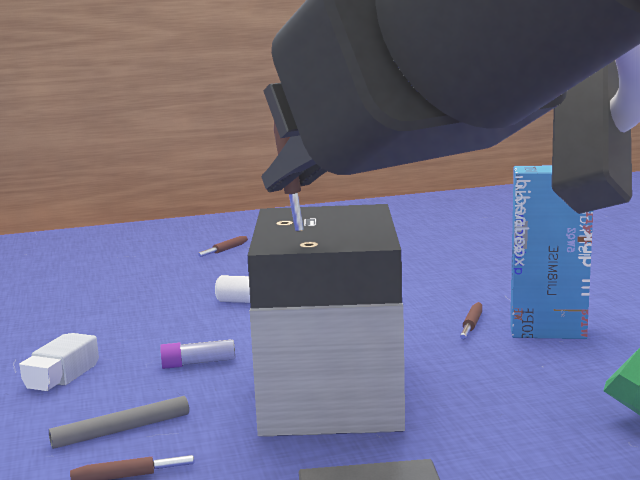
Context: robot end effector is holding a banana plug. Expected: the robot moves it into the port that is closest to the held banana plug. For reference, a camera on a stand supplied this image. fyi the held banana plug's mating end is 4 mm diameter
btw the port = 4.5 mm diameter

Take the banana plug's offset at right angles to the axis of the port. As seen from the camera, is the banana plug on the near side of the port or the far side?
near
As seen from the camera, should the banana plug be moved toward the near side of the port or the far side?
far
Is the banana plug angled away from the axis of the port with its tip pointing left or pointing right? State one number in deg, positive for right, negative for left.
7
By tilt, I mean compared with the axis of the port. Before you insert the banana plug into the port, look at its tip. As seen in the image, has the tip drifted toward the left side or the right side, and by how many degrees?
The right side, 7 degrees
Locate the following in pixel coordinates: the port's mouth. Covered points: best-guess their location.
[308, 244]
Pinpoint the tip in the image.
[299, 230]
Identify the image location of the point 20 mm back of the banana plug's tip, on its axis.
[292, 187]
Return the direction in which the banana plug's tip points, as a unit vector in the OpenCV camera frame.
[0.16, 0.96, 0.24]
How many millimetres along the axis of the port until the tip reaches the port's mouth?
8.4 mm
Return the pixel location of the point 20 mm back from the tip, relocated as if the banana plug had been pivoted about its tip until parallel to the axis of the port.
[297, 187]
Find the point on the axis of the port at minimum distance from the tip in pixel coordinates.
[308, 227]
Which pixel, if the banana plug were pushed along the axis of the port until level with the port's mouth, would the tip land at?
[300, 248]
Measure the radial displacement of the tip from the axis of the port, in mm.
7.0
